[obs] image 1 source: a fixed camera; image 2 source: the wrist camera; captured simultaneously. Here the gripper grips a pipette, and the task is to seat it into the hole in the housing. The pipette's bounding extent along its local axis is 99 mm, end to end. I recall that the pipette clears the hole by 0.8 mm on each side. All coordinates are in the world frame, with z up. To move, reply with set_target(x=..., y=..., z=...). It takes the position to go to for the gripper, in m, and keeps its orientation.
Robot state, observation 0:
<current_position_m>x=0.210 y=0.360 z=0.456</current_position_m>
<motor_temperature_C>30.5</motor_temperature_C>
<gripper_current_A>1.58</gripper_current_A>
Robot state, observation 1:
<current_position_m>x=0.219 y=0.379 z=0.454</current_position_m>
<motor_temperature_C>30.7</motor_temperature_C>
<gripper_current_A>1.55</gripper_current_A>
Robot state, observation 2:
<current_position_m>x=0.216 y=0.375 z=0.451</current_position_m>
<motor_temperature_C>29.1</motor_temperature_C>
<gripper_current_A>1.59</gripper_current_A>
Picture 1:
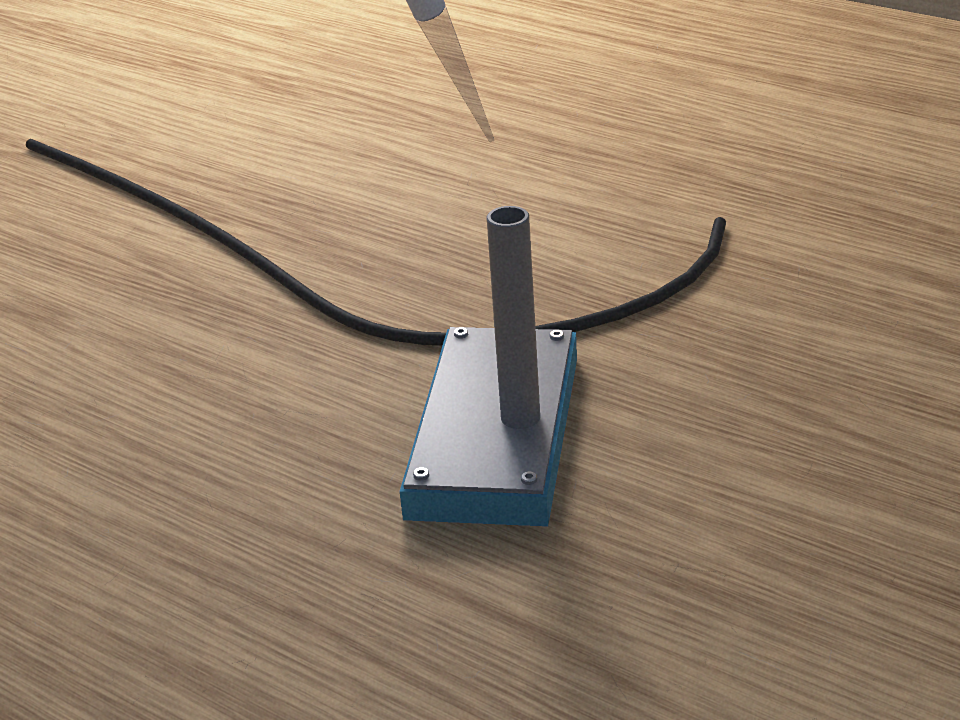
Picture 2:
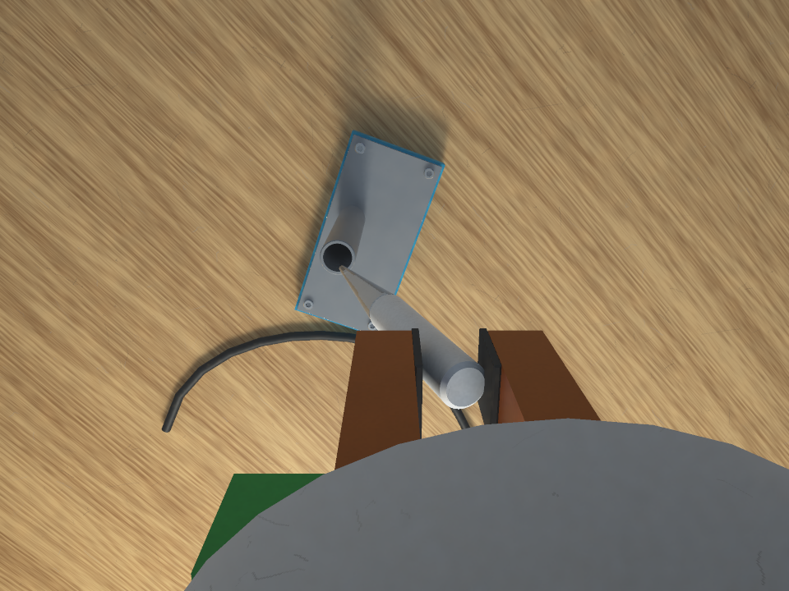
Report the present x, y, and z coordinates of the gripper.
x=0.216 y=0.375 z=0.451
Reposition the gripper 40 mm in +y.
set_target(x=0.216, y=0.415, z=0.451)
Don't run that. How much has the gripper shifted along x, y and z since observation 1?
x=-0.003 y=-0.004 z=-0.003
